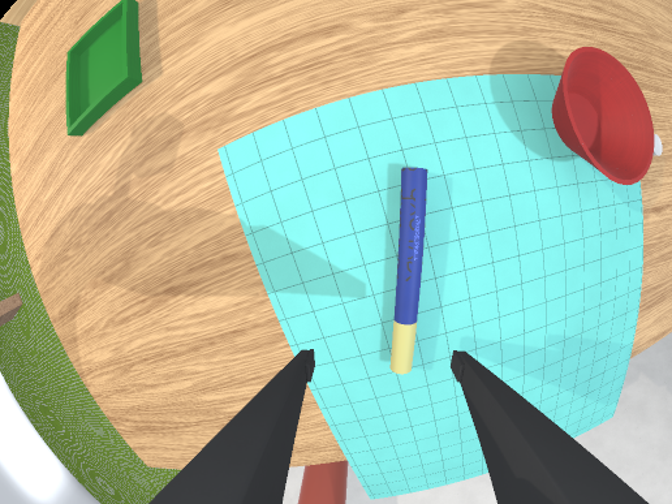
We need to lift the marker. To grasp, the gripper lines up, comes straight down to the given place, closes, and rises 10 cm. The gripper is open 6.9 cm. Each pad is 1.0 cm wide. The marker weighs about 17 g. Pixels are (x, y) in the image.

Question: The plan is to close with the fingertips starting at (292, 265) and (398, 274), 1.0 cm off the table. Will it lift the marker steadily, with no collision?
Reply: No.
